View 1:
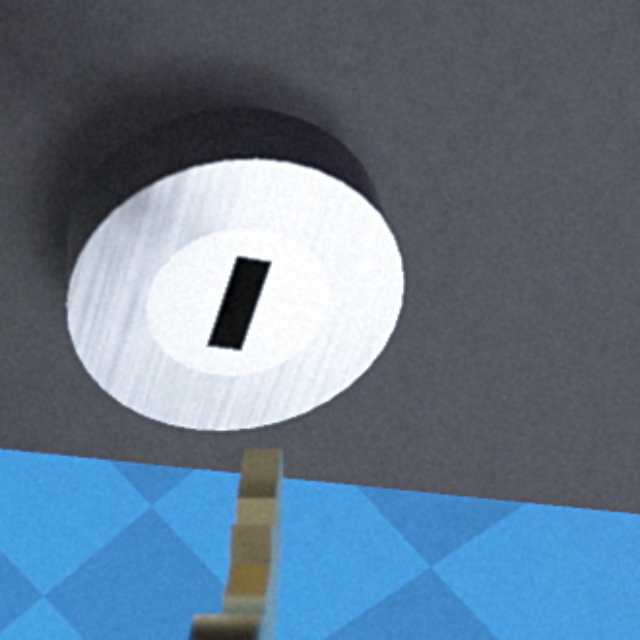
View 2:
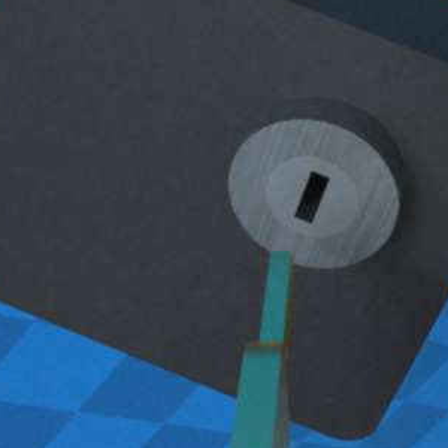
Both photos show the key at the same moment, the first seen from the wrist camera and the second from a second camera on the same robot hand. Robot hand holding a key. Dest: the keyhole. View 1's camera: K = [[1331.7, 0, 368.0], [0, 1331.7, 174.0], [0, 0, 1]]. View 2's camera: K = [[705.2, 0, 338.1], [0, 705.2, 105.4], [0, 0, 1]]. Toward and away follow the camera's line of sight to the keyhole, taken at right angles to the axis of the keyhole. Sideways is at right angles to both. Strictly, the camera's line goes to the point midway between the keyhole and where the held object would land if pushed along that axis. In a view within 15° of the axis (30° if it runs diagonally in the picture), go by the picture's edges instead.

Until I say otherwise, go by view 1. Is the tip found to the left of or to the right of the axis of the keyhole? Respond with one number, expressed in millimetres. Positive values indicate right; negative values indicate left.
-0.3
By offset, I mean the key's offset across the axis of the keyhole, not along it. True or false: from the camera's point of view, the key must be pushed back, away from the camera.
False
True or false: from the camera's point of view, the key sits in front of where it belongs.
False
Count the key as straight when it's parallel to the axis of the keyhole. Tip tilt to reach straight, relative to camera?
5° toward the camera.
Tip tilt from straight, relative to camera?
5° away from the camera.
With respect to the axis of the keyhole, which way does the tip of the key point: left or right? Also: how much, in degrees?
Right, 11°
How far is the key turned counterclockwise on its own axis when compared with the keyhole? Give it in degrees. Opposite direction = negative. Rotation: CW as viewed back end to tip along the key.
18
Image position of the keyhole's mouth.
(239, 304)
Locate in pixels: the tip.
(264, 463)
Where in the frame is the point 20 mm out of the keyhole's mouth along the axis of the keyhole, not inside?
(271, 479)
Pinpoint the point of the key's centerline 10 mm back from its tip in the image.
(254, 567)
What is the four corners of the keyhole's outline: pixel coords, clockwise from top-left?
(236, 254), (273, 260), (241, 351), (205, 346)
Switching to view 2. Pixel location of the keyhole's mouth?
(311, 197)
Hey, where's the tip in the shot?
(283, 261)
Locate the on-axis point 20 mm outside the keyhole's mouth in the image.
(277, 279)
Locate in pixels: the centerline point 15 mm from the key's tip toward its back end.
(274, 349)
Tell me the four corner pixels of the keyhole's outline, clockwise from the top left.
(311, 170), (330, 177), (312, 224), (293, 216)
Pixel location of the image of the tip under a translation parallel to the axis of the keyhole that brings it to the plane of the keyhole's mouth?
(313, 192)
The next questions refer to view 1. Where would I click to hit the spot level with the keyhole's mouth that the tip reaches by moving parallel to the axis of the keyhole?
(237, 313)
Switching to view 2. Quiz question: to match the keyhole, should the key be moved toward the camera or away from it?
Away from it
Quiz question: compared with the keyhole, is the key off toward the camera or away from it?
Toward it
